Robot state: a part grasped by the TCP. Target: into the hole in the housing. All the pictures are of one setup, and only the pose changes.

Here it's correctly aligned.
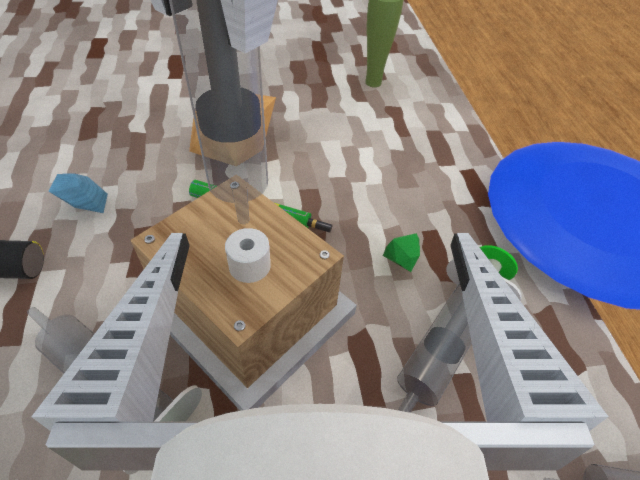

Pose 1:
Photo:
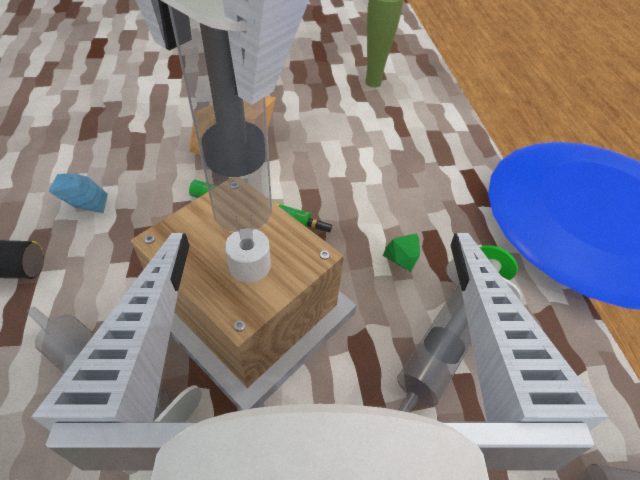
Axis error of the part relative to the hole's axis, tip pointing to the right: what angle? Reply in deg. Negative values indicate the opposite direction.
0
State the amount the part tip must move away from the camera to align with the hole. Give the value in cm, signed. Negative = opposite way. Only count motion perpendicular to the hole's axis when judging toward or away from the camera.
0.5
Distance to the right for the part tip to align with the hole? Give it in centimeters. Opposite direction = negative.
0.0
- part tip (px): x=247, y=245
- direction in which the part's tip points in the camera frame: [-0.04, 0.63, 0.78]
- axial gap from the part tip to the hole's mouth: 0.6 cm

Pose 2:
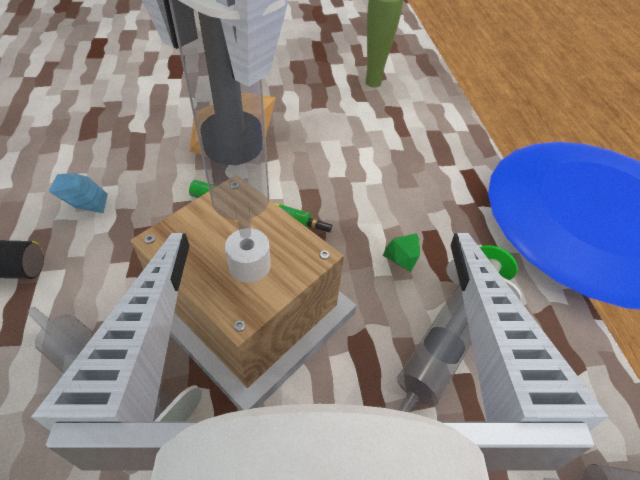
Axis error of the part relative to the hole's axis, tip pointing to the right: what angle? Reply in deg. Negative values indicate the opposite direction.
0
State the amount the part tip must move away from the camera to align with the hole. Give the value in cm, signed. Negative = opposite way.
0.0
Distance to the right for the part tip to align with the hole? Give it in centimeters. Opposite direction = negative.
0.0
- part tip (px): x=245, y=234
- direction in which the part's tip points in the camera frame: [-0.04, 0.62, 0.78]
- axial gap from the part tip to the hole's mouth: 0.6 cm

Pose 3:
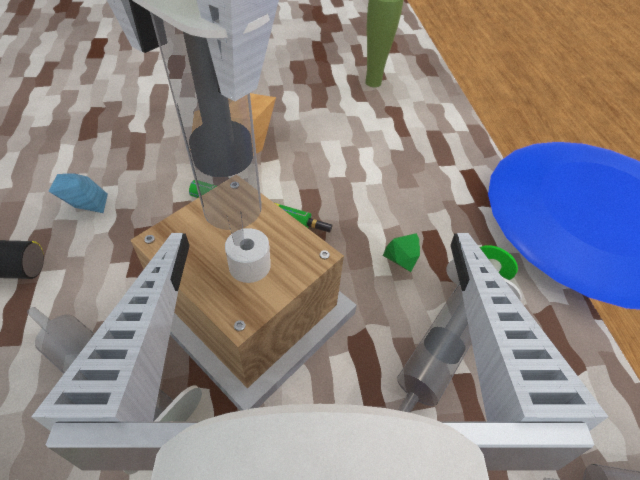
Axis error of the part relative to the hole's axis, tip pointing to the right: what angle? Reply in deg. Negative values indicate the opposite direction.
1
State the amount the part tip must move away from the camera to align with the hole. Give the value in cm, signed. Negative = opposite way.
0.2
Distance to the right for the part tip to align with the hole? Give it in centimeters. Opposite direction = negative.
0.3
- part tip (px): x=239, y=241
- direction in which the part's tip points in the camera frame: [-0.04, 0.60, 0.80]
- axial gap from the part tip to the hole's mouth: 0.5 cm

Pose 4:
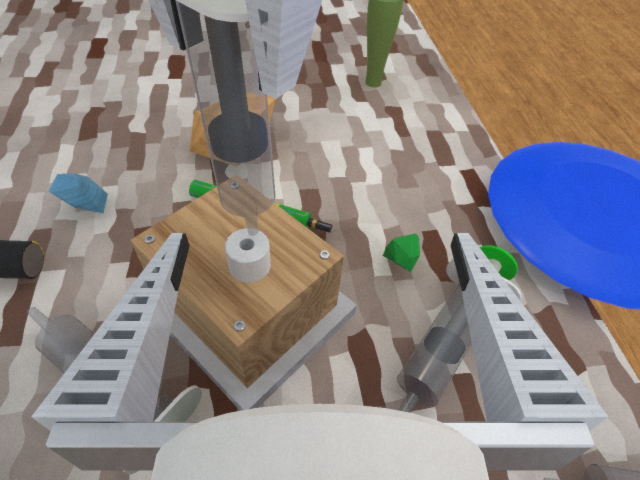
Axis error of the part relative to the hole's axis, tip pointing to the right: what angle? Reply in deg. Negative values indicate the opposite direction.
1
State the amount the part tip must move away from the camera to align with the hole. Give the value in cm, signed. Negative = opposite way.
-0.3
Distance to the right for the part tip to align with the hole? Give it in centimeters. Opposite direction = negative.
-0.3
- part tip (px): x=253, y=231
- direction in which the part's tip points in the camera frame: [-0.02, 0.63, 0.77]
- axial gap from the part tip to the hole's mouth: 0.3 cm
